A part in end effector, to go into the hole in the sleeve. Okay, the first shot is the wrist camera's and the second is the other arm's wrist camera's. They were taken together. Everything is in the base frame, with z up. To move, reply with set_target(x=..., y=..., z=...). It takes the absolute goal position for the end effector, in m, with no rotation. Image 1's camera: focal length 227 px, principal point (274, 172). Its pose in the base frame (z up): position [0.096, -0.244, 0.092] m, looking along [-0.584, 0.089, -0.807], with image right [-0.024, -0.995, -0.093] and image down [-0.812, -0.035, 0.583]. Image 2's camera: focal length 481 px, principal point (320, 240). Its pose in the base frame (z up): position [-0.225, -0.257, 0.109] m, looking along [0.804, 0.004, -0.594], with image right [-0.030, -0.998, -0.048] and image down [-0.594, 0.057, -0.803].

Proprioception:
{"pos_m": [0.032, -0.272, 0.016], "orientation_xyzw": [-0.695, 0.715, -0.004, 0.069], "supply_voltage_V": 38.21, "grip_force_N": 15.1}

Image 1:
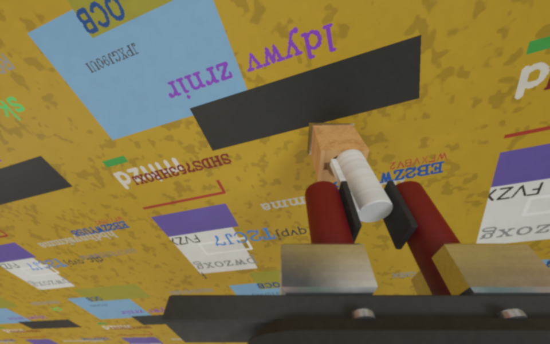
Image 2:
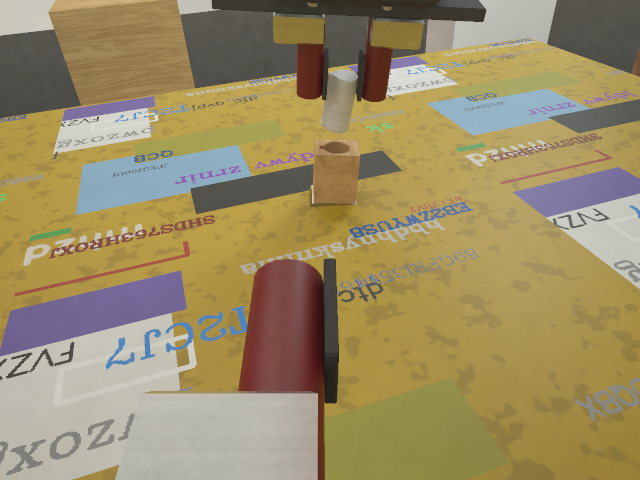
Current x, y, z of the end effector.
[0.032, -0.272, 0.016]
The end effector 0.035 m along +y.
set_target(x=0.032, y=-0.237, z=0.016)
